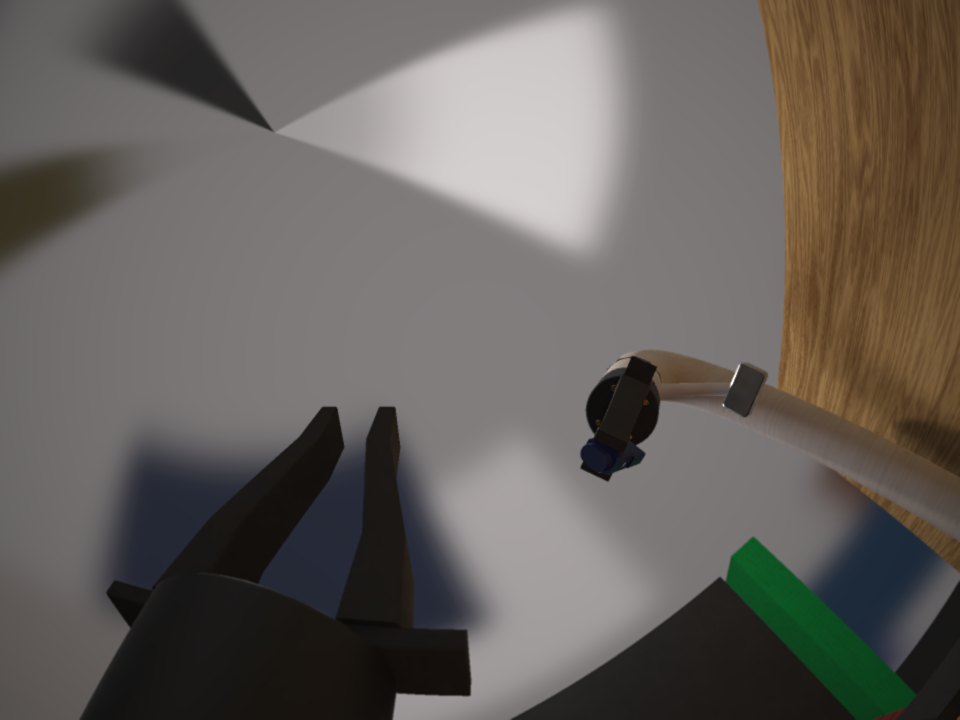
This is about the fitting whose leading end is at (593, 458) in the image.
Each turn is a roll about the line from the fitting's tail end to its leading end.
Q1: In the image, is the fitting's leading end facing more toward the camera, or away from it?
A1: Toward
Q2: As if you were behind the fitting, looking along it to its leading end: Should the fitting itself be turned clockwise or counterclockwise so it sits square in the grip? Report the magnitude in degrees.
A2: Clockwise, 6°
